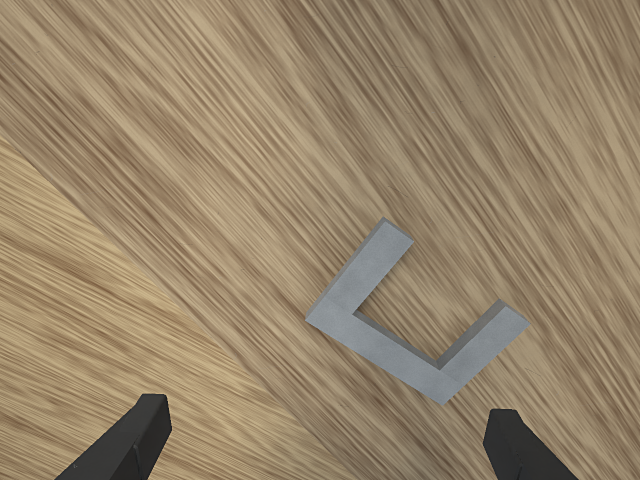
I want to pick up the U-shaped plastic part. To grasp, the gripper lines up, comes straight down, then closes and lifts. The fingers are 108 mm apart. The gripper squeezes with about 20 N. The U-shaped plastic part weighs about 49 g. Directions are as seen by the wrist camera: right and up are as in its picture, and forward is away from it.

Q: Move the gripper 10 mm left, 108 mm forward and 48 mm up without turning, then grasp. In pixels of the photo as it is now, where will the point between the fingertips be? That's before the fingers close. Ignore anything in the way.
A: [308, 260]

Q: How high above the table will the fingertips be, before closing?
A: 5 mm

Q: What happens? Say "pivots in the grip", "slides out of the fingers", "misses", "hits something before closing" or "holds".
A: hits something before closing
